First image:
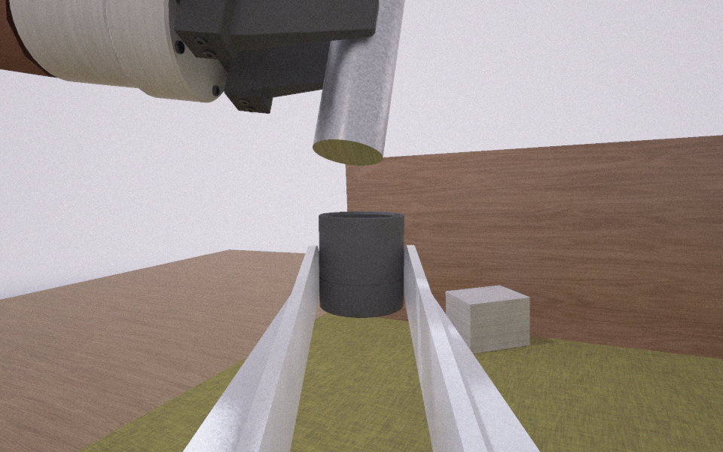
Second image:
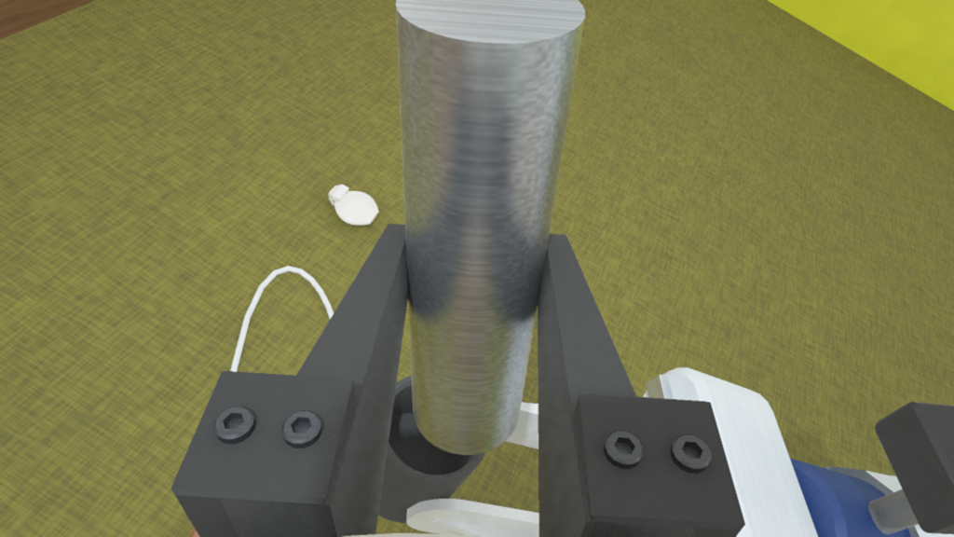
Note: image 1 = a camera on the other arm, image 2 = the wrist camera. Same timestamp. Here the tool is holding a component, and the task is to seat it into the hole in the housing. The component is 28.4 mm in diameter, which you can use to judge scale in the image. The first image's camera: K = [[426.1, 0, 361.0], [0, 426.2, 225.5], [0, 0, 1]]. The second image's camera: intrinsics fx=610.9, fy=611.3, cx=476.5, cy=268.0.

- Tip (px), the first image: (347, 153)
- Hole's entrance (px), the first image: (361, 214)
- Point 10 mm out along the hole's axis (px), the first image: (361, 189)
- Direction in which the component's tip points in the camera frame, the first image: [-0.14, 0.97, -0.17]
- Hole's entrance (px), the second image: (434, 424)
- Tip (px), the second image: (466, 406)
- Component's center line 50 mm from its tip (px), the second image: (474, 268)
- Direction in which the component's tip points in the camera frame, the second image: [-0.05, 0.73, 0.68]
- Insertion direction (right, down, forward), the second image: [-0.33, 0.60, 0.73]
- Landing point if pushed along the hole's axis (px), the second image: (440, 443)
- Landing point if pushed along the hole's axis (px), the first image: (347, 214)

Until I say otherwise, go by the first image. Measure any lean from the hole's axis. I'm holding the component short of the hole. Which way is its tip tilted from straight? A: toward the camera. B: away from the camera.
A

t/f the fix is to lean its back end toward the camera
true

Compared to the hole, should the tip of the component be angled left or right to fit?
Right.

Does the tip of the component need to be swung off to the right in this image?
Yes.

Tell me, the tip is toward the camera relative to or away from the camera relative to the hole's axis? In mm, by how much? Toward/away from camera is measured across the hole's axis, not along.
Toward, 1.7 mm

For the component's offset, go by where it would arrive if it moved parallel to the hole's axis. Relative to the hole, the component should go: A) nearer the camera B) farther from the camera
B

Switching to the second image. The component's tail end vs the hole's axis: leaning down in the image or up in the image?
Up

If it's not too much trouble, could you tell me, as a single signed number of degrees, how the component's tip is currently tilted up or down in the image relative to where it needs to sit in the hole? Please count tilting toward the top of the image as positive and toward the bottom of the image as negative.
-8°
